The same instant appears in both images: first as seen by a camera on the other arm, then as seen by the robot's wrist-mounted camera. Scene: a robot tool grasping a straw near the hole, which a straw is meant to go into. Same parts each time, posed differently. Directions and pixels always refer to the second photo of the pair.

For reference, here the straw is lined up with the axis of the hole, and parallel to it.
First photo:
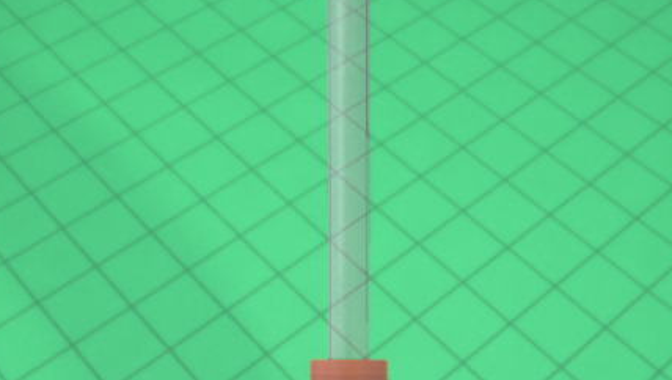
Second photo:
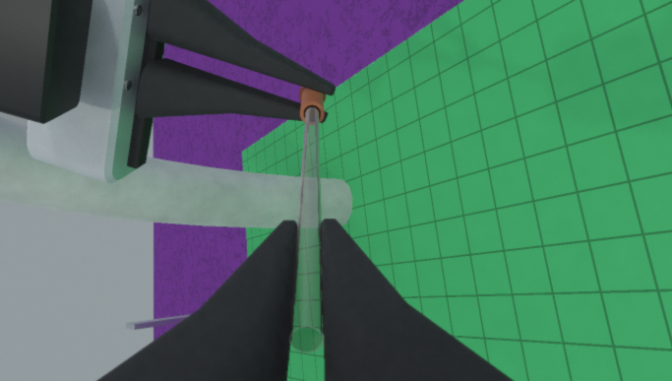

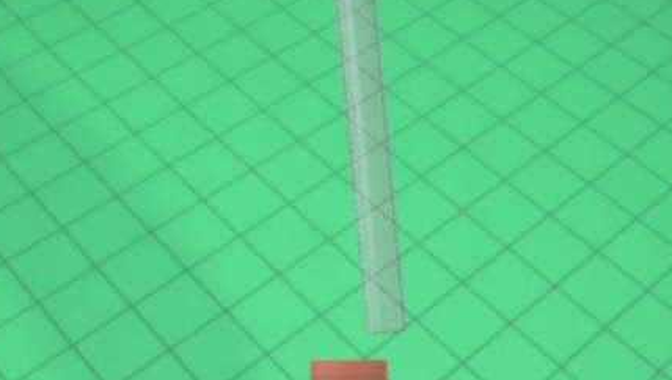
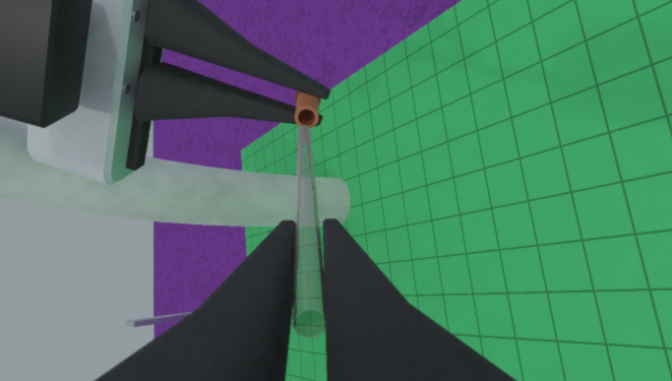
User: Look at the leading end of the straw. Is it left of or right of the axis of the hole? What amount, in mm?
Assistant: Left, 1 mm

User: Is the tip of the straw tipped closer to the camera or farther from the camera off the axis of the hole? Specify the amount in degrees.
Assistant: Farther, 5°
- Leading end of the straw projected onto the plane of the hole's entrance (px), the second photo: (304, 128)
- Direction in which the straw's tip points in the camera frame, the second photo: [-0.07, -0.30, 0.95]
